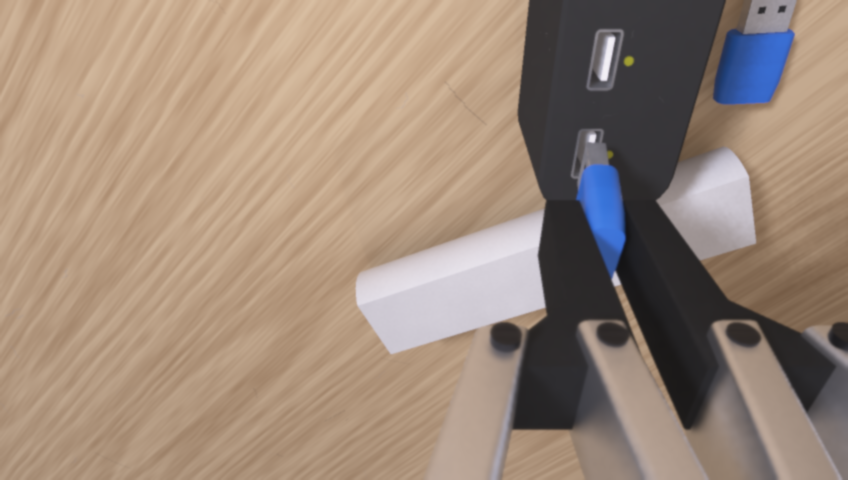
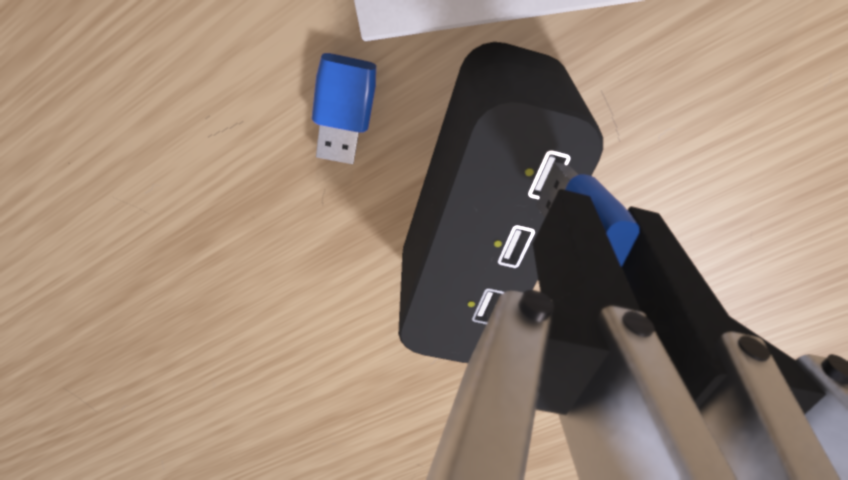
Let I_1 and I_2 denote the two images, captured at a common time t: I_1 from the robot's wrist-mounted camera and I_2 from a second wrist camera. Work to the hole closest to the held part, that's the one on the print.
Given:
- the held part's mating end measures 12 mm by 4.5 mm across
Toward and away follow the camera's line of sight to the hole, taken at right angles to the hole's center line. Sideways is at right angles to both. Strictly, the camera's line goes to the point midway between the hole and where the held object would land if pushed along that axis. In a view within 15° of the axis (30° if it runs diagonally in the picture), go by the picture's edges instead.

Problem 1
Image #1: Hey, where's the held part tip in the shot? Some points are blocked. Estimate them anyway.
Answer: (591, 163)

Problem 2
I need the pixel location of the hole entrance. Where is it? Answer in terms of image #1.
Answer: (586, 154)

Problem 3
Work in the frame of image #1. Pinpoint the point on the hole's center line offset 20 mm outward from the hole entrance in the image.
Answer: (608, 198)

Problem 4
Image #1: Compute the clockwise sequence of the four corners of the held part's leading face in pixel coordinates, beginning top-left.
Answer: (586, 141), (606, 142), (596, 184), (577, 182)

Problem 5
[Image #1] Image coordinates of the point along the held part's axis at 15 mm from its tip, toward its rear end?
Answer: (595, 203)

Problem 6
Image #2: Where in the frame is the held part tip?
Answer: (552, 185)

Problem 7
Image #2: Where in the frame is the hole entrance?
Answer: (548, 176)

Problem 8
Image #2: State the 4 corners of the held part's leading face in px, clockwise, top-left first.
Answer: (552, 161), (569, 164), (551, 208), (535, 205)

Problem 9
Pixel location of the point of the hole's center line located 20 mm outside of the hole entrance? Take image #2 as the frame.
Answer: (564, 222)

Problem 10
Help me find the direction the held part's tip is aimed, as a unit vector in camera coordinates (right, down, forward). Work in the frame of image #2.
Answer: [-0.18, -0.52, 0.84]

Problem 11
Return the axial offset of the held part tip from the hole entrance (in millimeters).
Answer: 4

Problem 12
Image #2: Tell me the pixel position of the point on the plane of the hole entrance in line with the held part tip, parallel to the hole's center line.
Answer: (548, 176)

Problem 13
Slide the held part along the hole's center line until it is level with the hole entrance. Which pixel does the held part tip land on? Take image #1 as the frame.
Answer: (586, 154)

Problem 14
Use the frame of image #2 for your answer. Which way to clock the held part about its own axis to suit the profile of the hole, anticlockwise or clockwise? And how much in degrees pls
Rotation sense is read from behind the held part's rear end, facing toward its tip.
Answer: 0°

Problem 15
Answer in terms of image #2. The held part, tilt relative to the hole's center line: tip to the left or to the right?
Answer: left

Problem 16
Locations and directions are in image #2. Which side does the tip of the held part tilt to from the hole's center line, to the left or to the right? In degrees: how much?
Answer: 11° left
